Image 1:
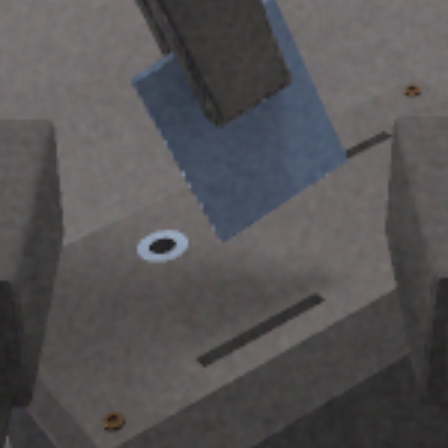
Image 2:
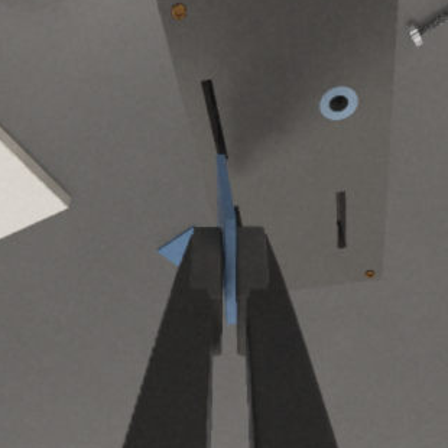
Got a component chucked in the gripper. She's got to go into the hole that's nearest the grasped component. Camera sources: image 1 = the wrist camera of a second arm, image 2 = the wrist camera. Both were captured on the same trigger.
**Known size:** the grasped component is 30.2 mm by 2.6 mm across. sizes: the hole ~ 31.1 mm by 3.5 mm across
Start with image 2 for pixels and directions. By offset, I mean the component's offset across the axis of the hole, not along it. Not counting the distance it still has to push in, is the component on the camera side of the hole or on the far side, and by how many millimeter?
On the far side, 9 mm.

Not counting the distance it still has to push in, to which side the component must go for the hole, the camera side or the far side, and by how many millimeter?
To the camera side, 9 mm.

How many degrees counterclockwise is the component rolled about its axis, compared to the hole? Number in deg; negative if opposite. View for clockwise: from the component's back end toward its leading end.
-9

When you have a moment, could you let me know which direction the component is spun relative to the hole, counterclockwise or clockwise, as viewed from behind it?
Clockwise

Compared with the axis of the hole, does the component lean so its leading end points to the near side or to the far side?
far side

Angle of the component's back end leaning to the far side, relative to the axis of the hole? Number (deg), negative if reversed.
-16
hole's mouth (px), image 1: (261, 329)
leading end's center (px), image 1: (283, 199)
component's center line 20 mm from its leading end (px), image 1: (244, 122)
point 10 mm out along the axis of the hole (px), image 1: (256, 291)
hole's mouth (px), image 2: (215, 122)
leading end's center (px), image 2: (221, 201)
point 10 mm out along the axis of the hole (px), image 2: (215, 140)
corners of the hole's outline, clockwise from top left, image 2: (200, 80), (211, 79), (228, 159), (218, 160)
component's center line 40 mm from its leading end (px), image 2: (230, 274)
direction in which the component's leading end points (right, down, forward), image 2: [-0.07, -0.52, 0.85]
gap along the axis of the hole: 28 mm
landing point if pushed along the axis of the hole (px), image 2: (220, 145)
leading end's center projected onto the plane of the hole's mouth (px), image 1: (297, 309)
